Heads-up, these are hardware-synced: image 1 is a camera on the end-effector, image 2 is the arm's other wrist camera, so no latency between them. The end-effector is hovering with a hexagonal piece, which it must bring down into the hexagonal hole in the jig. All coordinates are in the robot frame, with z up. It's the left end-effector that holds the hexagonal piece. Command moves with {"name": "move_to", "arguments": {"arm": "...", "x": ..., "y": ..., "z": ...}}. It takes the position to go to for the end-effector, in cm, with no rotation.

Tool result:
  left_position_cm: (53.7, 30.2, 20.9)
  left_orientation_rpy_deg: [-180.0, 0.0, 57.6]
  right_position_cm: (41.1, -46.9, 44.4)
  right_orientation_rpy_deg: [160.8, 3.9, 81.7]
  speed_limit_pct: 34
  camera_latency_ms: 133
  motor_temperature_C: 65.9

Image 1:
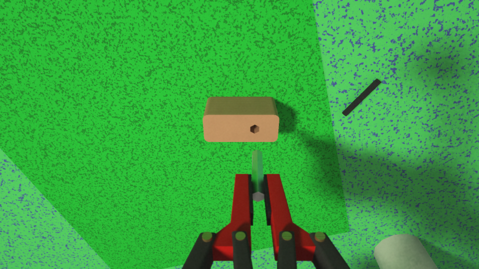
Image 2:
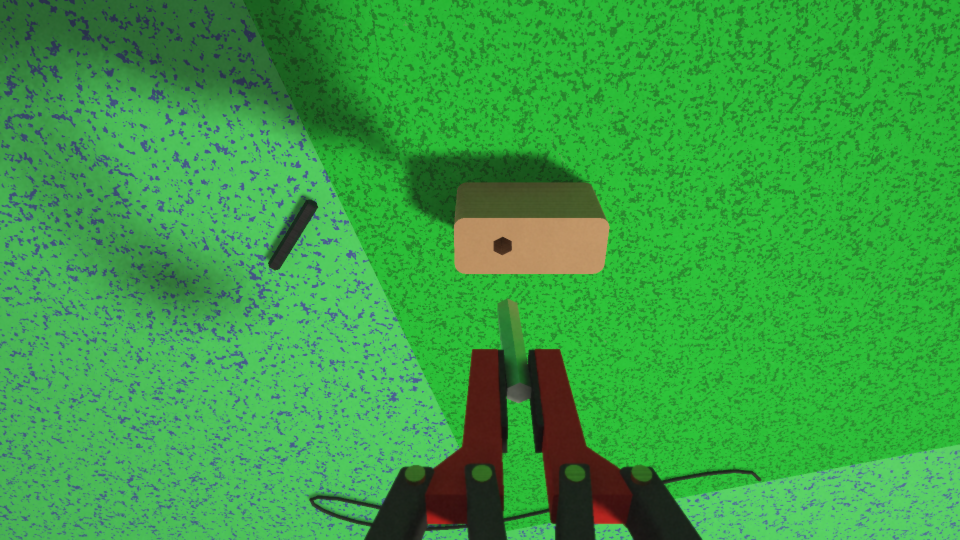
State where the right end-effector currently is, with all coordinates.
(41.1, -46.9, 44.4)

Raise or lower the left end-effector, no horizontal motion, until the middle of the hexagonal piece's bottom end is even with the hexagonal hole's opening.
{"name": "move_to", "arguments": {"arm": "left", "x": 53.7, "y": 30.2, "z": 16.9}}
